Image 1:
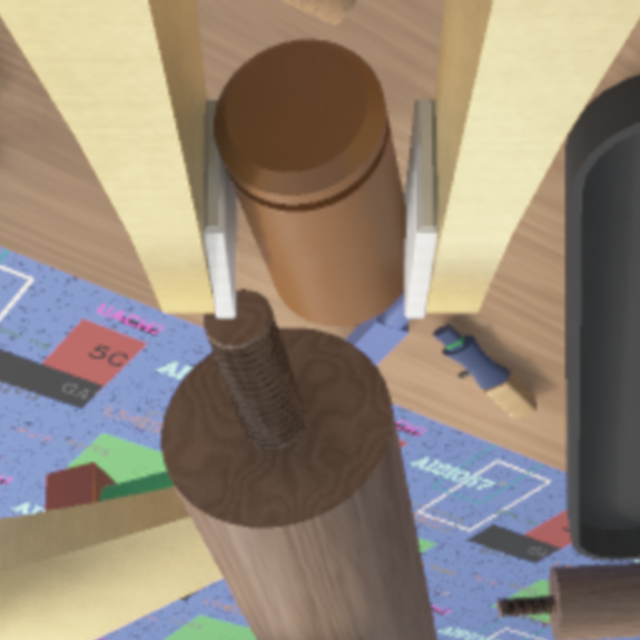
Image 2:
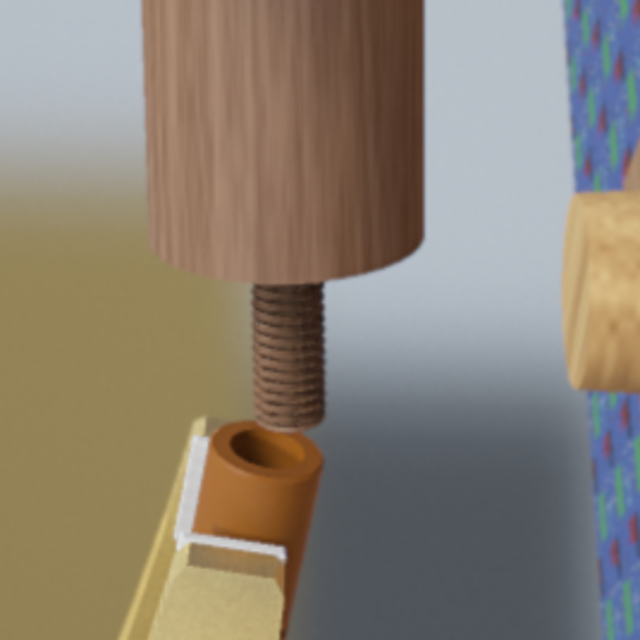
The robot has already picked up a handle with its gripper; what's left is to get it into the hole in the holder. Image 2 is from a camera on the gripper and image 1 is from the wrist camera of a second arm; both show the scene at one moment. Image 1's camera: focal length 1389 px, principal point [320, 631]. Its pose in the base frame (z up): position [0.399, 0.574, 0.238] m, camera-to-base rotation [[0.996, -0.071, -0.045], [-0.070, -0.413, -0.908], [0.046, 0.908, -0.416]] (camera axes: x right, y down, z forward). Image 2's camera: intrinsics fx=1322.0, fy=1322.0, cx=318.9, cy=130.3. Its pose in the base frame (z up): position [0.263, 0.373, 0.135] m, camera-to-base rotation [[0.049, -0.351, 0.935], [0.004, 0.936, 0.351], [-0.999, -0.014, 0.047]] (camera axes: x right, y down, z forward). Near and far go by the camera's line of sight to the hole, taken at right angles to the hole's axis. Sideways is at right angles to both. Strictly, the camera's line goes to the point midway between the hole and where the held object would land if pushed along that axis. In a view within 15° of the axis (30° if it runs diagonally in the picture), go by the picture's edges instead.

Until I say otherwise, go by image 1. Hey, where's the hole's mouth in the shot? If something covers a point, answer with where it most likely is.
[342, 261]

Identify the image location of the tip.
[237, 316]

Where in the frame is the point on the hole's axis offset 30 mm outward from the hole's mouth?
[379, 382]

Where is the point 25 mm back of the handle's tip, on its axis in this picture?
[281, 441]

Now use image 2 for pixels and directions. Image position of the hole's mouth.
[267, 448]

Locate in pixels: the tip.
[290, 417]

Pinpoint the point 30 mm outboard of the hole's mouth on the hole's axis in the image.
[314, 216]

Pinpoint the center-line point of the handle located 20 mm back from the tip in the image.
[287, 243]

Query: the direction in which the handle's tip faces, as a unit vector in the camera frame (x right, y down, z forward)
[0.01, 0.97, 0.26]

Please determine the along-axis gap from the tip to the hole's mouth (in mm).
11.4 mm

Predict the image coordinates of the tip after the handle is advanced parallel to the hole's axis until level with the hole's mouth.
[271, 508]

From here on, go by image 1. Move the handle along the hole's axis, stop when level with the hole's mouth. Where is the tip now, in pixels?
[212, 266]

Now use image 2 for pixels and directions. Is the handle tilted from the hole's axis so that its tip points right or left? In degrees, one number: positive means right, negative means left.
12

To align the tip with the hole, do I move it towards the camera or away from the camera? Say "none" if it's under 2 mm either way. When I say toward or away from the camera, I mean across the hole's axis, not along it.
away

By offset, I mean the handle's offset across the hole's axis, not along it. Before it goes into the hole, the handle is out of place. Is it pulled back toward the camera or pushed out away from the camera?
Pulled back
